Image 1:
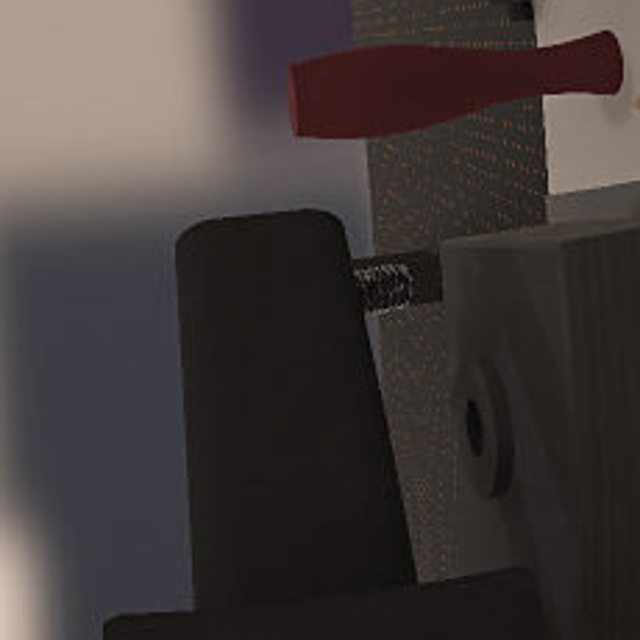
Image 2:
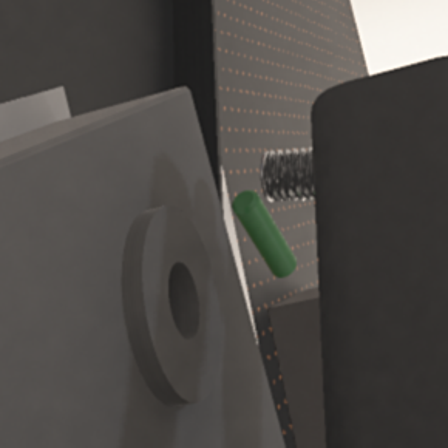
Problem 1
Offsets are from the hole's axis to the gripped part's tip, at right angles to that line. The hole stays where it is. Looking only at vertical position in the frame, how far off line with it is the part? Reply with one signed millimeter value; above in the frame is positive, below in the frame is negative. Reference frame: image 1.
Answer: +19.7 mm

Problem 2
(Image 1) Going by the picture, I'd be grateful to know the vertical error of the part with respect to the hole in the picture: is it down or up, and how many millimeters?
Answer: Up, 19.7 mm

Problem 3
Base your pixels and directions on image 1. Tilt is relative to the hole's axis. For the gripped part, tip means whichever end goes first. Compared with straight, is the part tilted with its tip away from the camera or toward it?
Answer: It's tilted with its tip away from the camera.

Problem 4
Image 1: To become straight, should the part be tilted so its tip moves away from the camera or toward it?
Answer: It should be tilted so its tip moves toward the camera.

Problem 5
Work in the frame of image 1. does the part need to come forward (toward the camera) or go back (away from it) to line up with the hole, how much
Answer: forward, 4.0 mm

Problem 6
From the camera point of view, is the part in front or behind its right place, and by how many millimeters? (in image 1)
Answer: Behind, 4.0 mm

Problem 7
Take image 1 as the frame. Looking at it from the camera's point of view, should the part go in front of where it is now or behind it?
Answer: front

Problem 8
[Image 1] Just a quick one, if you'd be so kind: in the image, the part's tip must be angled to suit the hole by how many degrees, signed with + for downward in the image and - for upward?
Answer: +4°

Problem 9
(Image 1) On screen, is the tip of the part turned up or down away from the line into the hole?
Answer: up
